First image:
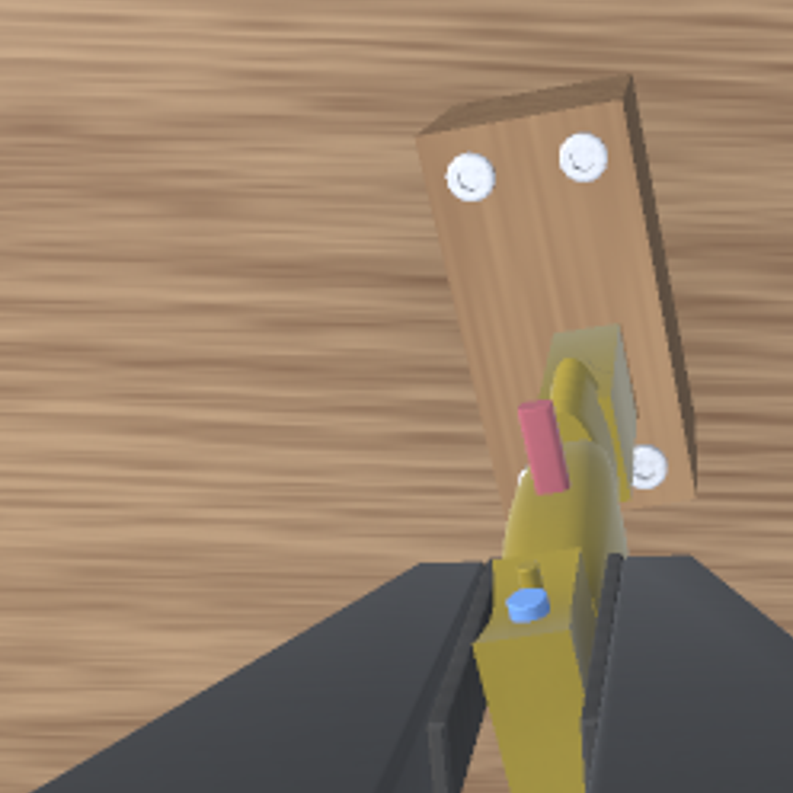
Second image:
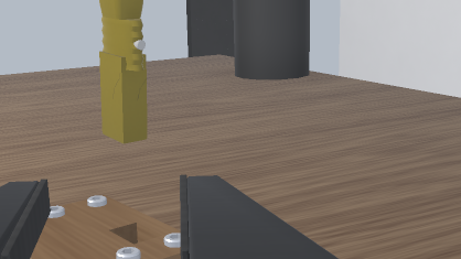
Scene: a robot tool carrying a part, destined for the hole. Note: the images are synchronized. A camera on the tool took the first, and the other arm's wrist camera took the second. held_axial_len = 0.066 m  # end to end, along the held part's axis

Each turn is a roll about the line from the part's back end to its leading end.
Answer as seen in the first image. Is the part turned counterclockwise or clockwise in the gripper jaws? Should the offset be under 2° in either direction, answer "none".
counterclockwise
